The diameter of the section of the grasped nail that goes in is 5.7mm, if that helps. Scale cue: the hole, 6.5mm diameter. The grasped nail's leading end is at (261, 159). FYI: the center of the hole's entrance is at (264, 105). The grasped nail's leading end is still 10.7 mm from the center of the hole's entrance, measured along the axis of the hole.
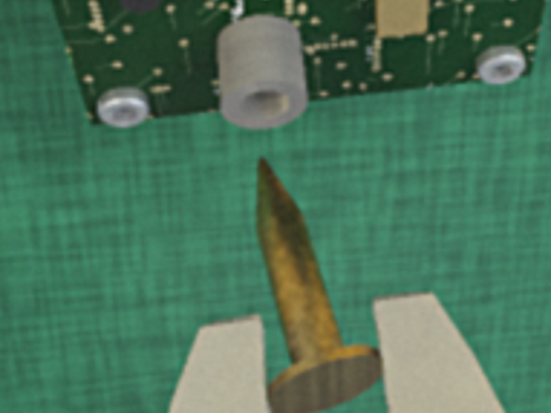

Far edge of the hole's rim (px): (265, 118)
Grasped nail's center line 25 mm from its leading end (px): (321, 369)
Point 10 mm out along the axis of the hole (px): (270, 175)
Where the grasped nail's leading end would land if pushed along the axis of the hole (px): (254, 82)

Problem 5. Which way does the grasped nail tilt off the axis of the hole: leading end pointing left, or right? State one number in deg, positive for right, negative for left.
-10.1

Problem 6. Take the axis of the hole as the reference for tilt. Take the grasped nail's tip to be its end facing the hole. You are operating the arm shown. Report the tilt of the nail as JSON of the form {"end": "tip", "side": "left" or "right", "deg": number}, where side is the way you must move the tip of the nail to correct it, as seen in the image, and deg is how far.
{"end": "tip", "side": "right", "deg": 10.1}

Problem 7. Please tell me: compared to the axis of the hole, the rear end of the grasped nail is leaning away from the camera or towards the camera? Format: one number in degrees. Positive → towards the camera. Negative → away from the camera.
0.9

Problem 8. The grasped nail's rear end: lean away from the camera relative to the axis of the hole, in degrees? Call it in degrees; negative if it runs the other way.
-0.9

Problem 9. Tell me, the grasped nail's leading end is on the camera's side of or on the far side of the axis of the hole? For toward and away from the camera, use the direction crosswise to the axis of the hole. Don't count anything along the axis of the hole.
Camera's side

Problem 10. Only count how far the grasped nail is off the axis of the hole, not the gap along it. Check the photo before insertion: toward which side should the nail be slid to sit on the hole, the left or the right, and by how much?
The right, 1 mm

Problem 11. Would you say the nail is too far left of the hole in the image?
Yes
